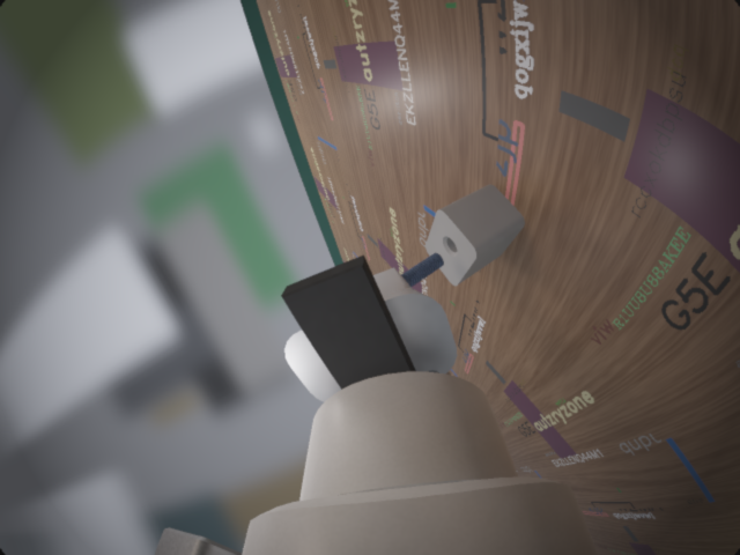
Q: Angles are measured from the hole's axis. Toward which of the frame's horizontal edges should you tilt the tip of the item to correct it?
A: Toward the bottom edge
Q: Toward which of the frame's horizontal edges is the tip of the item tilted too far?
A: Toward the top edge
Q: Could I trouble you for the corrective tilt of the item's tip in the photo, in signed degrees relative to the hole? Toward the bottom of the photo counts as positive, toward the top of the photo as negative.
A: +2.5°
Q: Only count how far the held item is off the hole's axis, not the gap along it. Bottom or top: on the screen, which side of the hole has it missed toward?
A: bottom
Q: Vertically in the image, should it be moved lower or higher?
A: Higher
